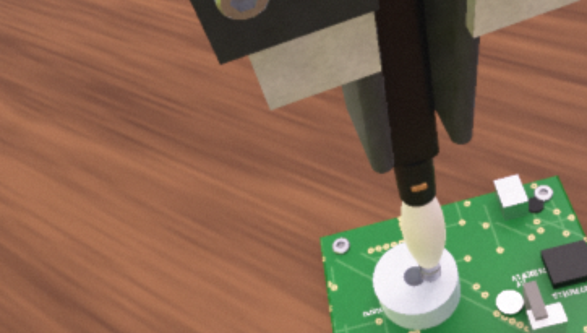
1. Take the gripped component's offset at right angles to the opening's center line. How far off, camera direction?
1.1 mm too close to the camera.
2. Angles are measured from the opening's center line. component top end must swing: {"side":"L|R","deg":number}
{"side":"L","deg":3.0}
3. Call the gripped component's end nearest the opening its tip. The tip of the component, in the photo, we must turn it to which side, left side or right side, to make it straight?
right
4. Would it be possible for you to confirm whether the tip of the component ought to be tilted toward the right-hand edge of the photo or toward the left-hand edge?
It ought to be tilted toward the right-hand edge.
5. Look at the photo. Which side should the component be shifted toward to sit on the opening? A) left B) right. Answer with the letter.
A
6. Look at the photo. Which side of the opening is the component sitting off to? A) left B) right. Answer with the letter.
B
